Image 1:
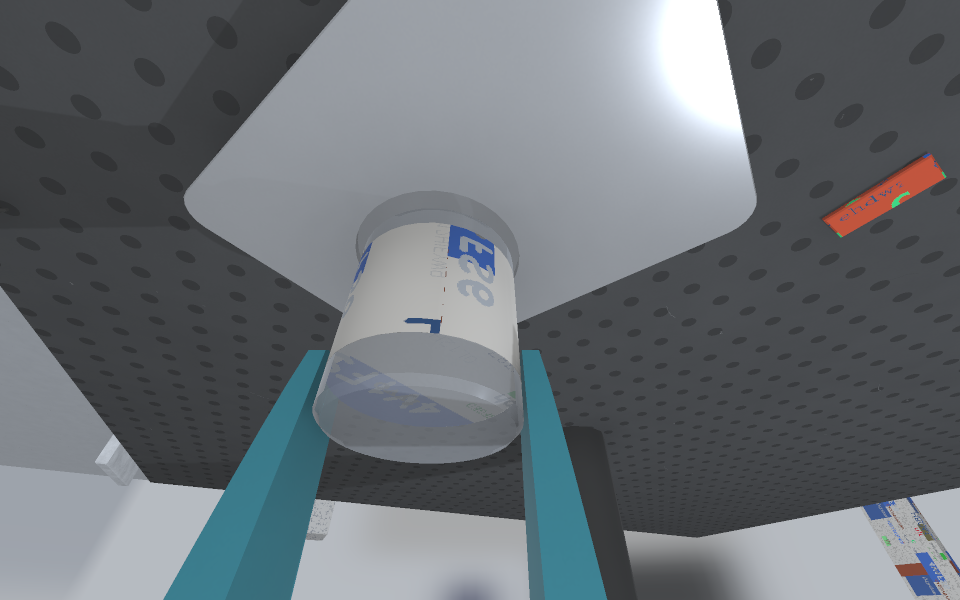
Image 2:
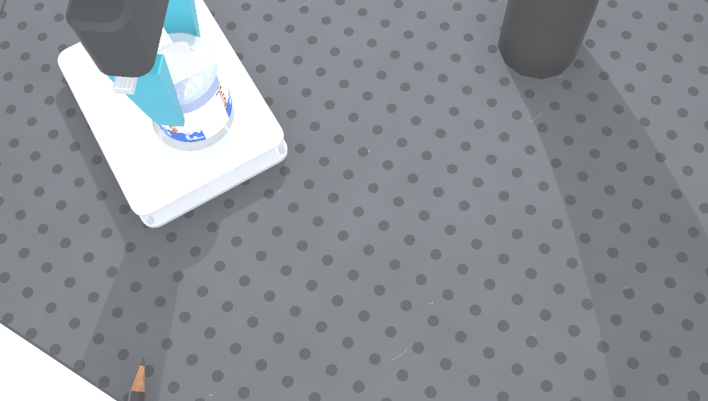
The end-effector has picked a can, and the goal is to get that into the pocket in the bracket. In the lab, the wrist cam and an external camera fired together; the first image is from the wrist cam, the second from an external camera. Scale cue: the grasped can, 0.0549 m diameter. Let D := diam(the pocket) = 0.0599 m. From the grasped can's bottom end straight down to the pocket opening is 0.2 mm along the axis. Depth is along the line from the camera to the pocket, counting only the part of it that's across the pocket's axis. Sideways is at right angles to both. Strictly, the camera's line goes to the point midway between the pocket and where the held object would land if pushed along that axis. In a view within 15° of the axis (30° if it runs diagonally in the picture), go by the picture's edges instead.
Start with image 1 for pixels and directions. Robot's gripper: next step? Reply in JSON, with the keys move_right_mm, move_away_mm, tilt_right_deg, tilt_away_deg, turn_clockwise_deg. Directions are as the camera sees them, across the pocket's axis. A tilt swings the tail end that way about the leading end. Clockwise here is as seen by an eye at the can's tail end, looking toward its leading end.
{"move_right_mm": -0.5, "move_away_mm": -2.5, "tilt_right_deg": 0, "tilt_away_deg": 0, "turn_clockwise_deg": 0}
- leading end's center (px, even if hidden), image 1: (439, 266)
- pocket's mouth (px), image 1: (438, 261)
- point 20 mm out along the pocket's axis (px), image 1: (433, 302)
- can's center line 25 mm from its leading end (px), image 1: (433, 318)
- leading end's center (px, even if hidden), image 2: (196, 113)
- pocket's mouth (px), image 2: (193, 113)
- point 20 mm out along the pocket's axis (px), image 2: (186, 99)
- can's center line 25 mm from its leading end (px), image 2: (188, 96)
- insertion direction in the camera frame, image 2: [0.03, 0.36, 0.93]
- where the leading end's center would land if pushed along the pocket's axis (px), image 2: (196, 113)
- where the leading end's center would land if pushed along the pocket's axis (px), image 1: (439, 266)
